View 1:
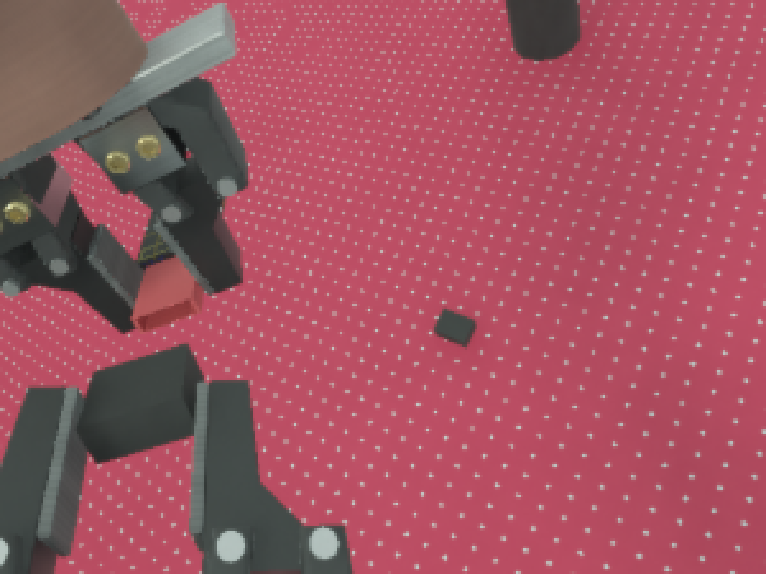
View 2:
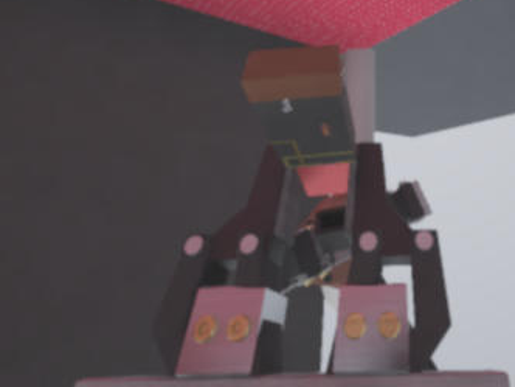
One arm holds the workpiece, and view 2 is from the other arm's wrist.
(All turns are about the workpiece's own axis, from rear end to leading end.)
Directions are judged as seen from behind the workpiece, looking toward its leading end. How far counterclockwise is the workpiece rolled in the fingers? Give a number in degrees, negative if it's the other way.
17
